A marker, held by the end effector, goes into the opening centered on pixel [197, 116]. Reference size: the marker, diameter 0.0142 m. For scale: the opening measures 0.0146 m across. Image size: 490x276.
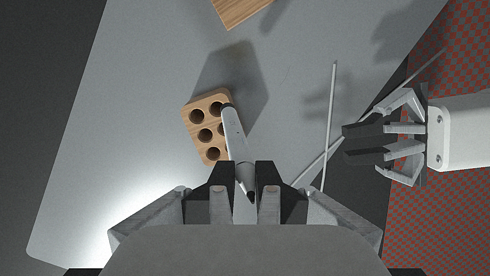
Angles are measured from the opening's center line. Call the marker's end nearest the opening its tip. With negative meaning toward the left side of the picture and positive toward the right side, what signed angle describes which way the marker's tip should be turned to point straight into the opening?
+7°
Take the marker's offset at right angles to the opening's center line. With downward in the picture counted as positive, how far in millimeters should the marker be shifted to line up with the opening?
+11.2 mm
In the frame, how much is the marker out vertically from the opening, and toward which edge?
11.2 mm, toward the top edge
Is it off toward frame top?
Yes
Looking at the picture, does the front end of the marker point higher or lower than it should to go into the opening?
higher
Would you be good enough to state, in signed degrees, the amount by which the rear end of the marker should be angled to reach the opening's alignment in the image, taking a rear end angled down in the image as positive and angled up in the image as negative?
-6°
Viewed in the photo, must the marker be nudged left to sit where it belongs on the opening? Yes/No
Yes
